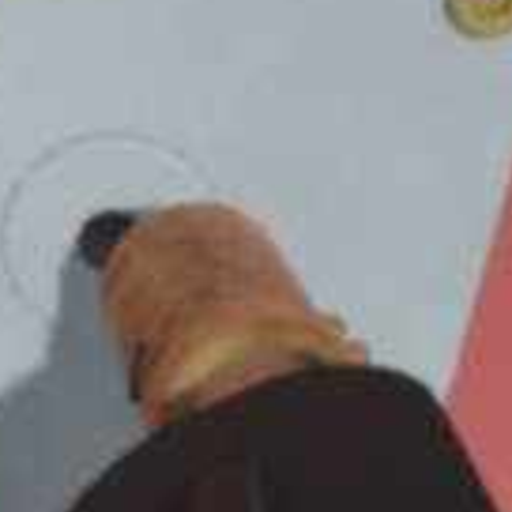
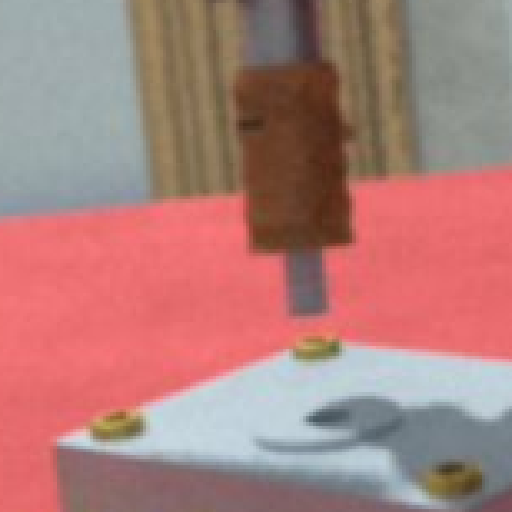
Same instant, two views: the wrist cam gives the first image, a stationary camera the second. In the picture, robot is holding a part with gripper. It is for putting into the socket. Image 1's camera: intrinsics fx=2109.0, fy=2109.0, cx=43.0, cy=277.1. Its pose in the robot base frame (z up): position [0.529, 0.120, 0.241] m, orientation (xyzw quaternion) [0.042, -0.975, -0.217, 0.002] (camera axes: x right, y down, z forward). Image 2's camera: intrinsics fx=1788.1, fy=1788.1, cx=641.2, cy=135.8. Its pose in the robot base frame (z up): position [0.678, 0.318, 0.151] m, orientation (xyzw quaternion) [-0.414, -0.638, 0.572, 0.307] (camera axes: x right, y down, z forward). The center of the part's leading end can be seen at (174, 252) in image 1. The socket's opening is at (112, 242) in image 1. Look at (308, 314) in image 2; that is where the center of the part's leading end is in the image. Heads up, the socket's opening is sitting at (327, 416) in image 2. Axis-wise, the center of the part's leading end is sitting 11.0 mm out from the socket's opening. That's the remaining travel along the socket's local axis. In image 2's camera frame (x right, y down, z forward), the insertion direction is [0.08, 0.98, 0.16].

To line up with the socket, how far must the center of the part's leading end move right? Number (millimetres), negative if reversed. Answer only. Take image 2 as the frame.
0.9

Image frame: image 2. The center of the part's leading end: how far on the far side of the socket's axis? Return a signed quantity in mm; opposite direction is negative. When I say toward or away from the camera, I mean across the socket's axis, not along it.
5.9

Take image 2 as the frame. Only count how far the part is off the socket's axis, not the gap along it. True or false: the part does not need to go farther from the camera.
True

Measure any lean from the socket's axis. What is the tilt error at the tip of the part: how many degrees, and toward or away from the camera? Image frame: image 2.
9° toward the camera

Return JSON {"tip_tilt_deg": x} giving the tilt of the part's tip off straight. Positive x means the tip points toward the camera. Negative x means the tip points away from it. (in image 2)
{"tip_tilt_deg": 9}

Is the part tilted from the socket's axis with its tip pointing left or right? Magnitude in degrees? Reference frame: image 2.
1 degree left

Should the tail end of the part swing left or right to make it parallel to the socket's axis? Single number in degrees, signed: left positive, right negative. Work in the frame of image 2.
1

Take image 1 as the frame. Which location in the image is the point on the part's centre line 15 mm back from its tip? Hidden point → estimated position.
(213, 330)

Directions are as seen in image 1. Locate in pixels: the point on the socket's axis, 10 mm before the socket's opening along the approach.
(114, 297)

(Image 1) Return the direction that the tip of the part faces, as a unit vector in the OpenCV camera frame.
[-0.11, -0.35, 0.93]

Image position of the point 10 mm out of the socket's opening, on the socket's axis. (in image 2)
(318, 333)

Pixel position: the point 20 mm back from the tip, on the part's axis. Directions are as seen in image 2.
(291, 146)

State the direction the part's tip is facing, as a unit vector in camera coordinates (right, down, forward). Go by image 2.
[0.10, 1.00, 0.01]

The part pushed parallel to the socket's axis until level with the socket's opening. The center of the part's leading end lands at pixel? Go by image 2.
(318, 403)

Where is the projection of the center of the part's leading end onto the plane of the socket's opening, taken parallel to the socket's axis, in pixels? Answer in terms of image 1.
(168, 194)
